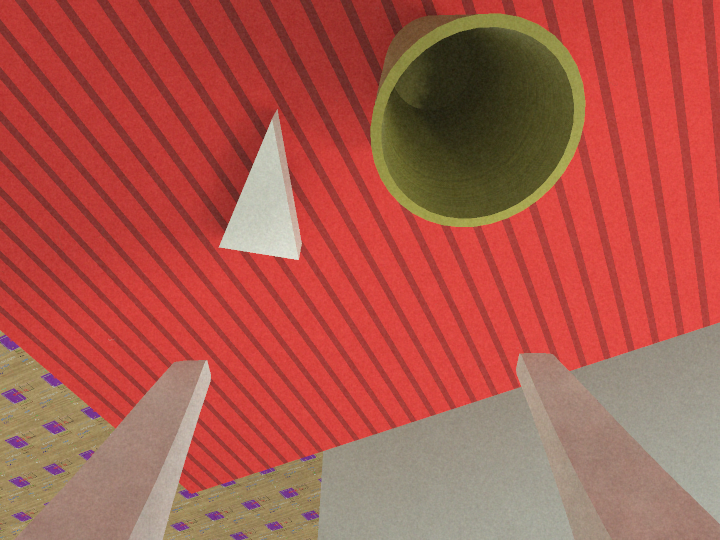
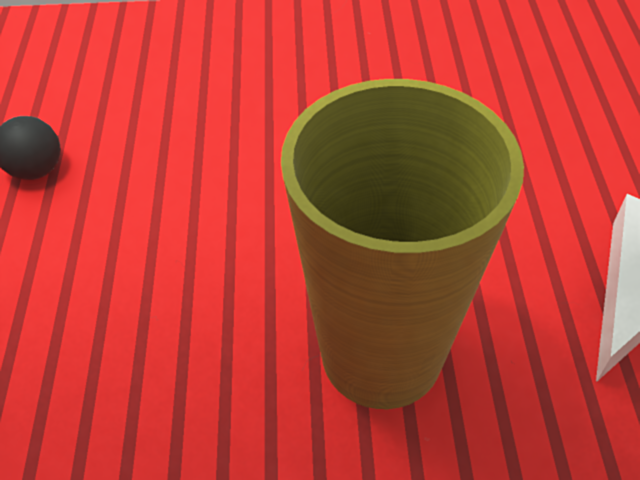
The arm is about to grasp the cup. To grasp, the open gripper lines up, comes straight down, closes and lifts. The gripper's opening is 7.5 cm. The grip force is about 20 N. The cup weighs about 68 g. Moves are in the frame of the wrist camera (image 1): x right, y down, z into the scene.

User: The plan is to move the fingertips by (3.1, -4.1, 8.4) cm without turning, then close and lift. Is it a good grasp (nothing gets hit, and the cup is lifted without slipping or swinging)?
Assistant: No
